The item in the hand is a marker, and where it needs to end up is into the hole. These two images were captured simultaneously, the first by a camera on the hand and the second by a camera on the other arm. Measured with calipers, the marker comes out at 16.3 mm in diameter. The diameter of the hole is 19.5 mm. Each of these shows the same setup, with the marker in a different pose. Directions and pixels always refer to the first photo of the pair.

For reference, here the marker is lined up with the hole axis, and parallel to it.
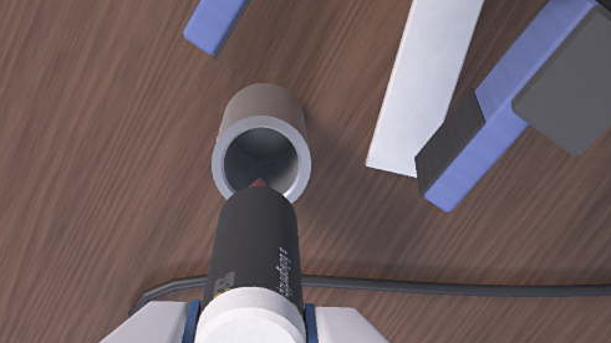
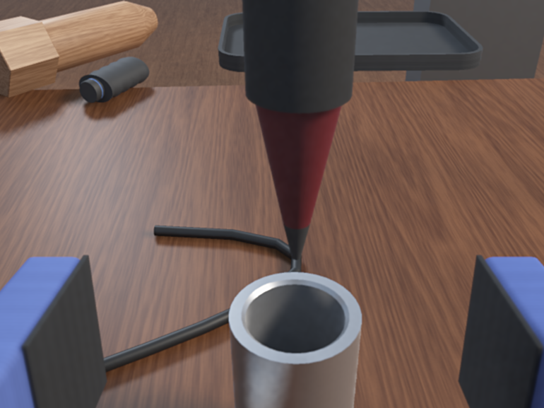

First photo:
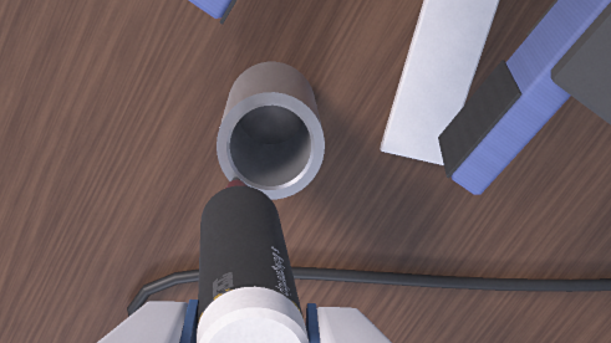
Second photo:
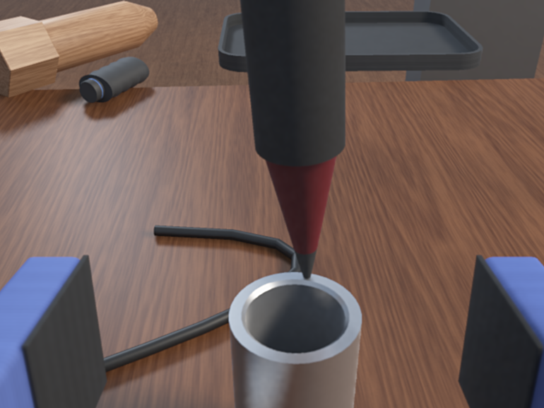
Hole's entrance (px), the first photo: (270, 147)
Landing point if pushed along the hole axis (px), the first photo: (235, 180)

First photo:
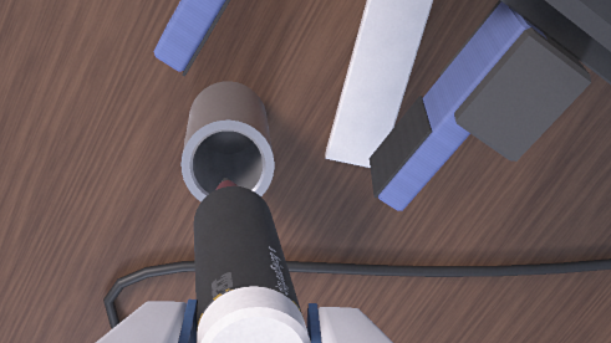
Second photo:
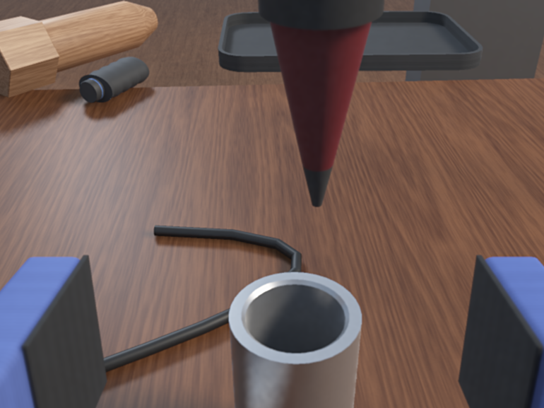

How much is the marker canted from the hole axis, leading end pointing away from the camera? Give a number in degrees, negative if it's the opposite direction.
3
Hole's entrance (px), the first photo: (227, 166)
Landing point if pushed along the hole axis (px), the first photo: (226, 147)
